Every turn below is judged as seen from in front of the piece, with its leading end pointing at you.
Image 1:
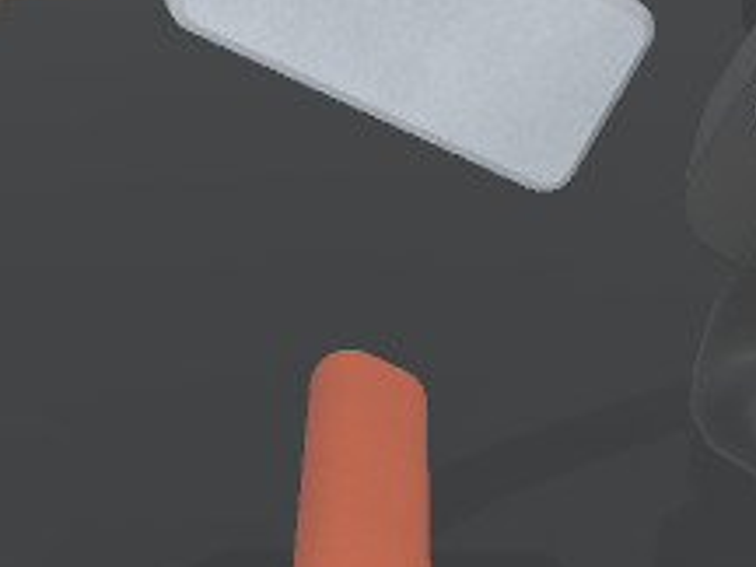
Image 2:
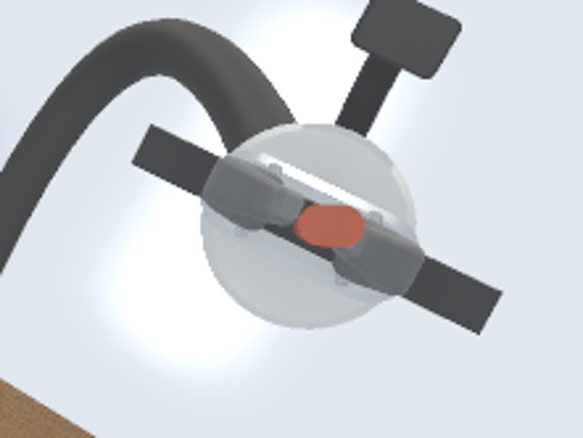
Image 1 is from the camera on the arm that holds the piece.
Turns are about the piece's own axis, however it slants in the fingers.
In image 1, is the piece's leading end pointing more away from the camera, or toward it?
Away
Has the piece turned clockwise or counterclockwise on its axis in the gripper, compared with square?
Counterclockwise
